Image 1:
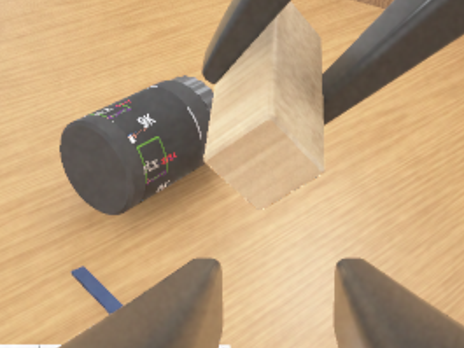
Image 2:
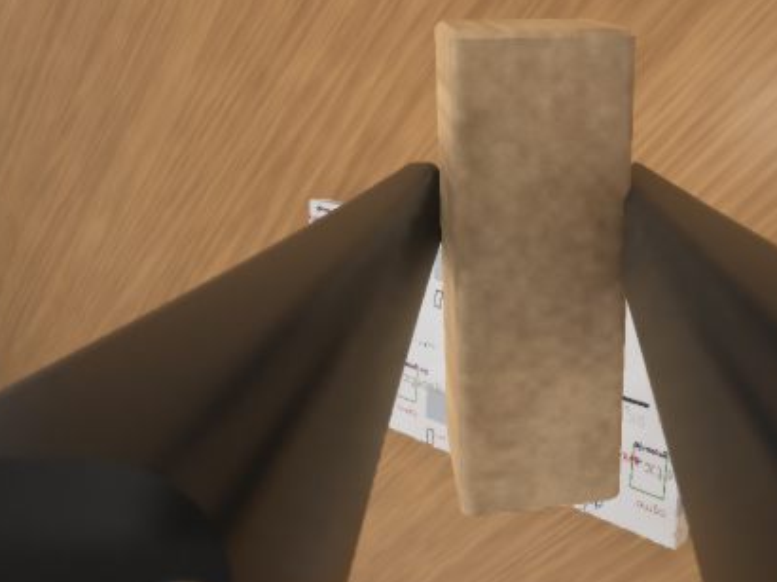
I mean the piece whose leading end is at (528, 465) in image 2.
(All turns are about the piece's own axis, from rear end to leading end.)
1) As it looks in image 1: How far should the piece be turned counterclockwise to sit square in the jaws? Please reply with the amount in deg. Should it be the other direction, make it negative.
11.0
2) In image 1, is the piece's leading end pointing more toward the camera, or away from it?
Toward
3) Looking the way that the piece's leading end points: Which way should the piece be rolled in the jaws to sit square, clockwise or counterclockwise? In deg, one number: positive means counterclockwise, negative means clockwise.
-11.0
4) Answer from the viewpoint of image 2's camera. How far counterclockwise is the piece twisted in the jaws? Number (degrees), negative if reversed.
11.0
